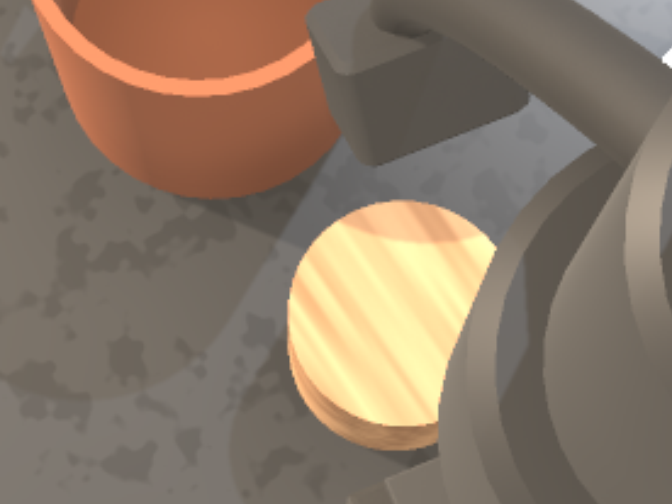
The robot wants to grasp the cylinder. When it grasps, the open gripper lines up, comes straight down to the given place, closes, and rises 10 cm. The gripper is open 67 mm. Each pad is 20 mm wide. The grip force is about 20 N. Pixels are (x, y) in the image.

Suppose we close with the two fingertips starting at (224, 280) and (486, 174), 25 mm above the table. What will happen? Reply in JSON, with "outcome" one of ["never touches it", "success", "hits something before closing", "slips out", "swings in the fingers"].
{"outcome": "slips out"}
